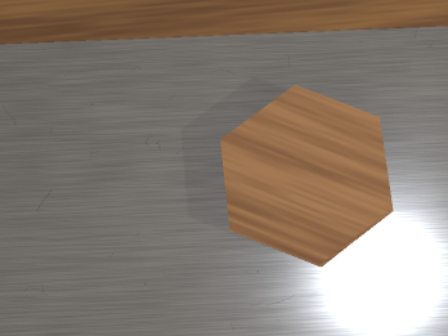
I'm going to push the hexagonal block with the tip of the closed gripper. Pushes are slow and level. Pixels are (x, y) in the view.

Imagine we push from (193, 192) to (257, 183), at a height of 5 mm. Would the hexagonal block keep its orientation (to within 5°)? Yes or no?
Yes
